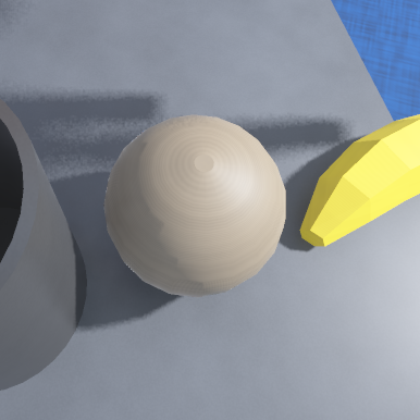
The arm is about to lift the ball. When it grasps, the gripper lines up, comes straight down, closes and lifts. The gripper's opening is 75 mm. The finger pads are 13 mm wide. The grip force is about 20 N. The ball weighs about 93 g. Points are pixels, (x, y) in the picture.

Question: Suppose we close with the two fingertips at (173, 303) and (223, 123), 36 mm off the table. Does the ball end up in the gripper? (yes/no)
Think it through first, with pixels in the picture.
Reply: Way in: clear.
The fingers overlap it by 31 mm from their tips.
Width at the pads: 66 mm
Once gripped, the pads press on it about 10° from head-on.
Weight: about 93 g
Center of mass: (193, 204), 3 mm horizontally from the middle of where it's gripped
The pads can hold that.
Answer: yes
